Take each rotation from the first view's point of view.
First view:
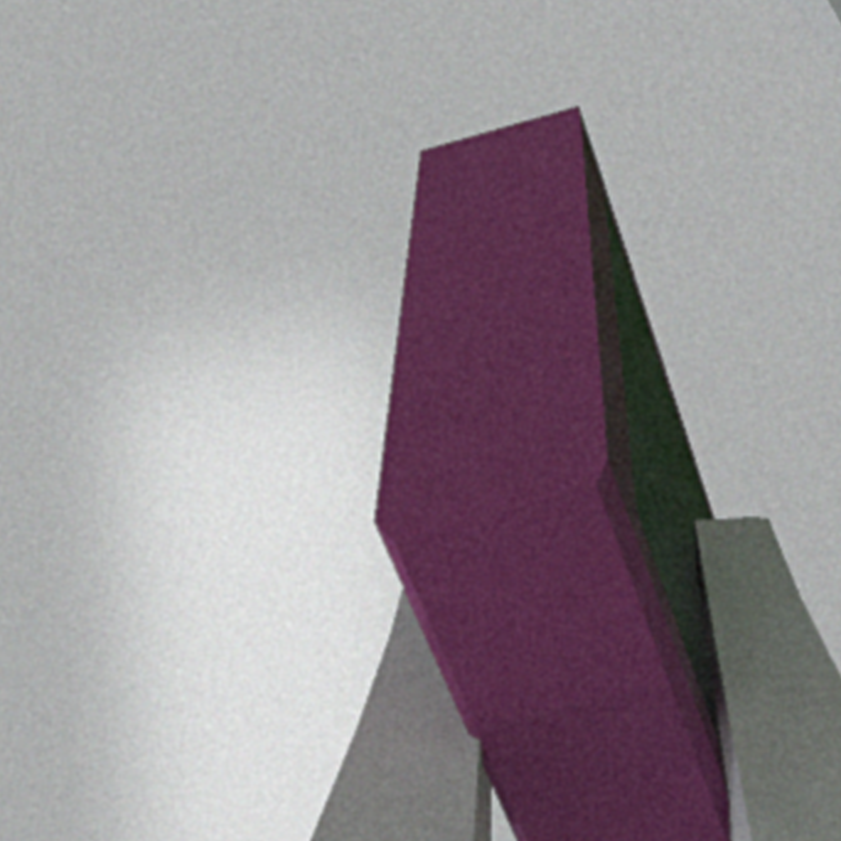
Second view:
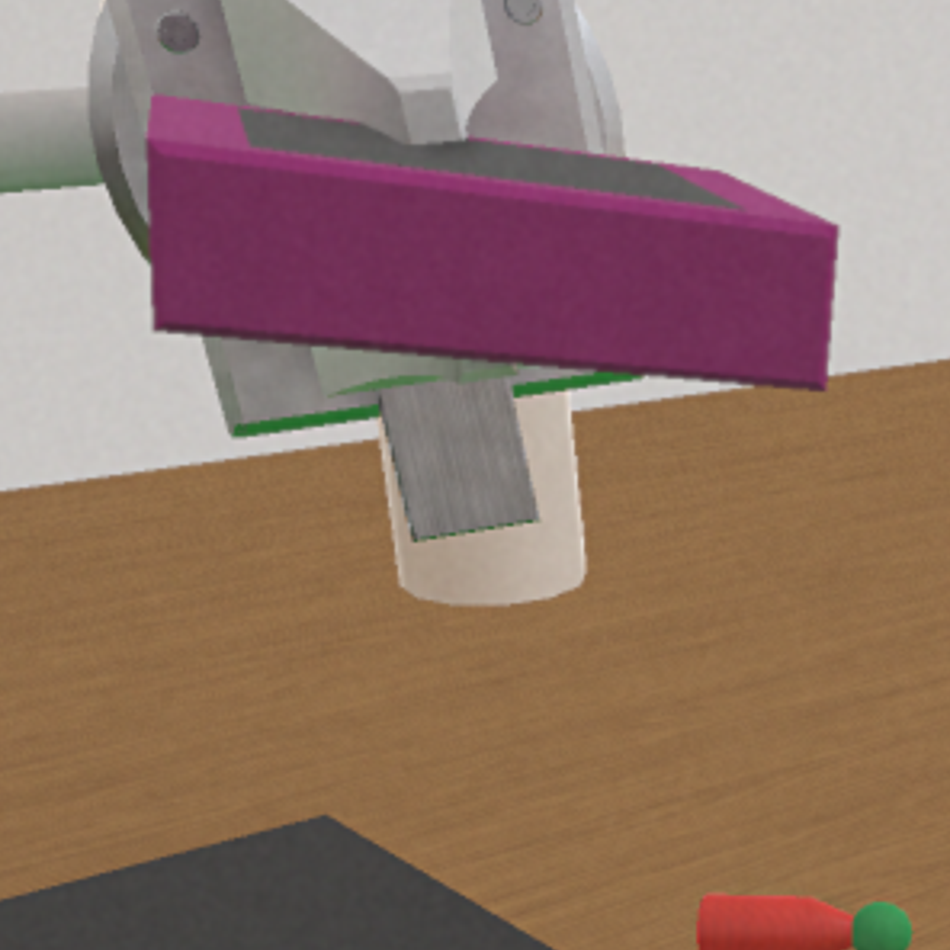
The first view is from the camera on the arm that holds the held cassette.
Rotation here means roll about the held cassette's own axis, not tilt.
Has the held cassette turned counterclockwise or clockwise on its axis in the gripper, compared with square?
Counterclockwise

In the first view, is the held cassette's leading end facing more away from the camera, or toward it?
Away

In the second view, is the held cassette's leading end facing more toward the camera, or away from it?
Toward
